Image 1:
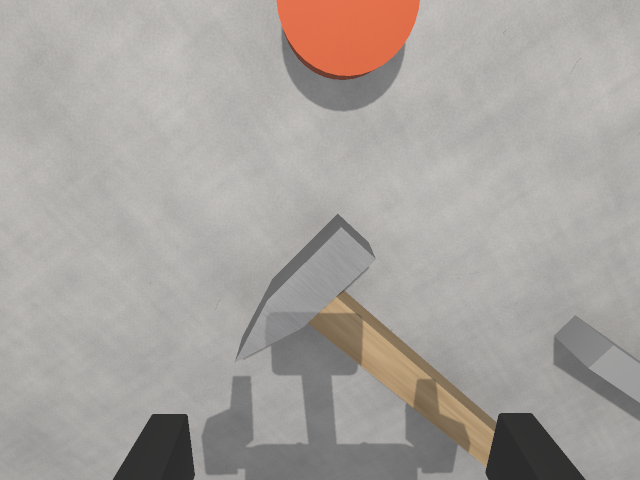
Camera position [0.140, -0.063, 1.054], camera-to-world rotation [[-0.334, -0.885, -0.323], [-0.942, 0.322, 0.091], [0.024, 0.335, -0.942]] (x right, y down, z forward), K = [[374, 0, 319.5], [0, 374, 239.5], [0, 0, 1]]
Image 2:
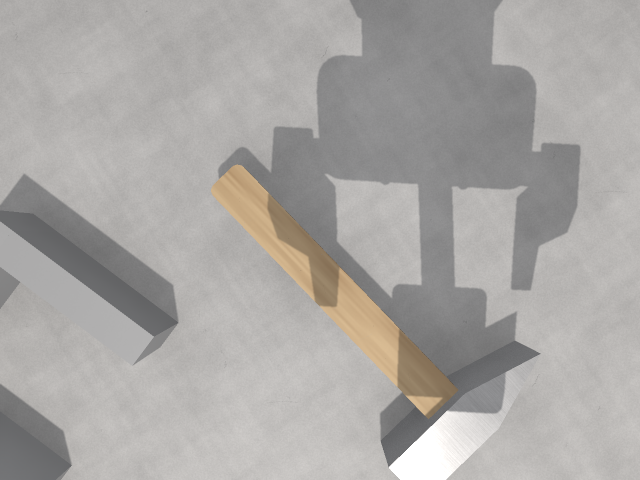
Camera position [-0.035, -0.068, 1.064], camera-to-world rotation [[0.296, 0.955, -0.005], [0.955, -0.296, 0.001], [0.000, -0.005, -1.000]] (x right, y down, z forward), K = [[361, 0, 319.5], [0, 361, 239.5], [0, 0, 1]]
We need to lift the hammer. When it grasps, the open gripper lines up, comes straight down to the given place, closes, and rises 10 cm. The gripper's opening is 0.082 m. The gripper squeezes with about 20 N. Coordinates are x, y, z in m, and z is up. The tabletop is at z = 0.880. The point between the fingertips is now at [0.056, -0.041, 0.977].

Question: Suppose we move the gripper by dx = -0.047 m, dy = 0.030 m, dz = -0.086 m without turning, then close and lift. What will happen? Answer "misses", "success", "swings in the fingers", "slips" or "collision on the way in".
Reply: collision on the way in

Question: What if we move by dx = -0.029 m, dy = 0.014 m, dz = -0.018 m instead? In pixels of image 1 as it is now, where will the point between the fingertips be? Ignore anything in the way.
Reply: [326, 471]

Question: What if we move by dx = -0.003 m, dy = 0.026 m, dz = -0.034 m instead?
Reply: [271, 392]

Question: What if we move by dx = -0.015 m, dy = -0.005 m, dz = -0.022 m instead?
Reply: [365, 417]

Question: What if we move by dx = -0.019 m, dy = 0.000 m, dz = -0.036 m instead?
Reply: [351, 400]

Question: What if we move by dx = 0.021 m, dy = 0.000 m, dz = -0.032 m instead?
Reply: [316, 320]
